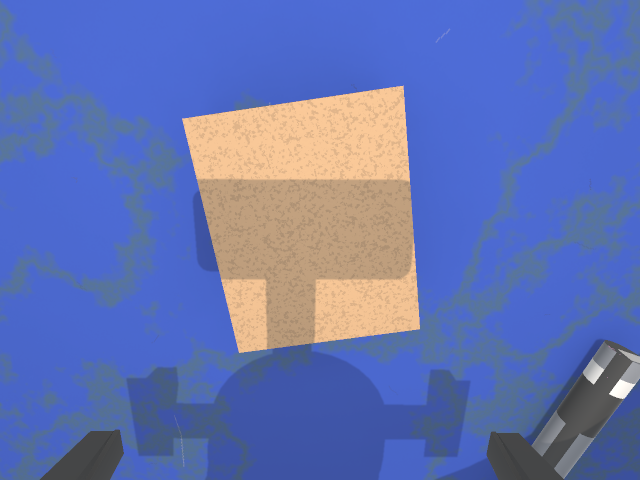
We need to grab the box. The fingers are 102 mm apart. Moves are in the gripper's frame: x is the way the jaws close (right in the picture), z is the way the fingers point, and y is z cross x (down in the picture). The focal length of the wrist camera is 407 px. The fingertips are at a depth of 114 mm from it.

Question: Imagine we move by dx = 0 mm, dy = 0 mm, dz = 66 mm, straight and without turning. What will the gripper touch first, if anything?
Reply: The table

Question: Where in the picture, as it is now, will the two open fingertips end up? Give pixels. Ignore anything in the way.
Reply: (190, 319) and (426, 321)

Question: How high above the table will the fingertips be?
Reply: -11 mm
